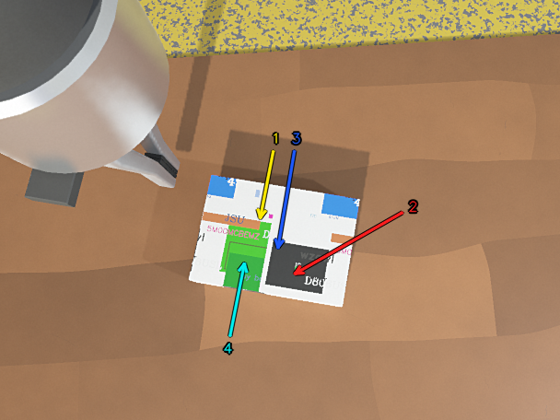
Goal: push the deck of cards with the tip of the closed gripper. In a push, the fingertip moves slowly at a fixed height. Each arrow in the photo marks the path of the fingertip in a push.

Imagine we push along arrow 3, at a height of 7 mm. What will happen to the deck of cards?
It slides along with almost no turn.
